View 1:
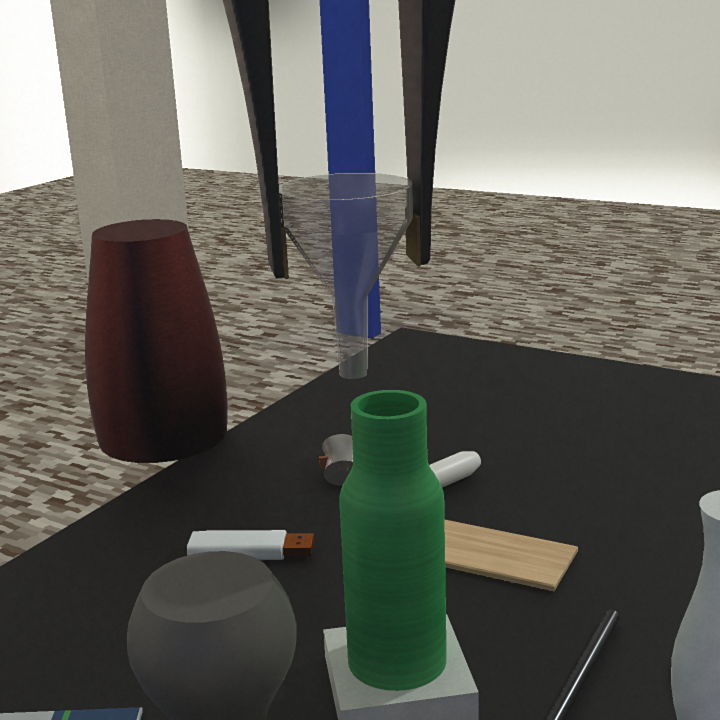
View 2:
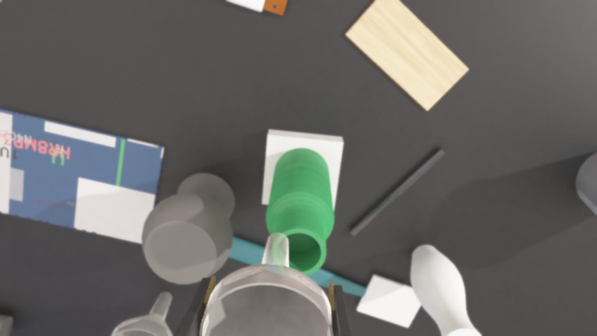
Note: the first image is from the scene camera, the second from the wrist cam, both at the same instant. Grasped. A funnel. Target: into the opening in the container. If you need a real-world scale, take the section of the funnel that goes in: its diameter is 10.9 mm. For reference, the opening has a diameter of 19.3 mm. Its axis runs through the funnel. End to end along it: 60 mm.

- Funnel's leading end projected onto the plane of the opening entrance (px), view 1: (354, 396)
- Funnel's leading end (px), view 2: (277, 241)
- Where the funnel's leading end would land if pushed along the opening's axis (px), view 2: (279, 233)
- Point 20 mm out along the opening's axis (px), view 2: (298, 278)
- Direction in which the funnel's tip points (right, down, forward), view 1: [0.04, 0.94, 0.35]
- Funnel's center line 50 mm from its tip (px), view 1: (346, 218)
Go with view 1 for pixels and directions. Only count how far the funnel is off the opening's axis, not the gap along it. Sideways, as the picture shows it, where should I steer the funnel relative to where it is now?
Further right
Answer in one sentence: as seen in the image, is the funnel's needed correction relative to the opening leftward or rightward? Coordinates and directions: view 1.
Its needed correction is rightward.
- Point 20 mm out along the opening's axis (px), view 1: (386, 343)
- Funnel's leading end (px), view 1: (353, 374)
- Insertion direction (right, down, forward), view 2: [0.02, -0.35, 0.94]
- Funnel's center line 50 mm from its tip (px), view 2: (268, 318)
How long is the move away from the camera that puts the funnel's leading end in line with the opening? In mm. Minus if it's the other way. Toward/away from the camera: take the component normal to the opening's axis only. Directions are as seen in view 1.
-7.1
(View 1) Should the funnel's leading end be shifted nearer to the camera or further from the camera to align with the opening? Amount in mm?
Nearer, 7.1 mm
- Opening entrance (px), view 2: (298, 252)
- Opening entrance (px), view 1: (388, 404)
